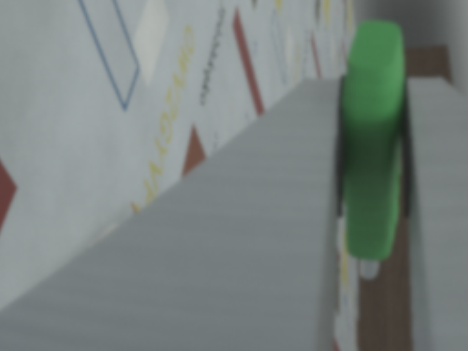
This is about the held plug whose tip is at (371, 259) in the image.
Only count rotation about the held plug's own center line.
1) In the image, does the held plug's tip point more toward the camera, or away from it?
away
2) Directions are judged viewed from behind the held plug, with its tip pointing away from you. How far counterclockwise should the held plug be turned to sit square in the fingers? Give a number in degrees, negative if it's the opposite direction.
9
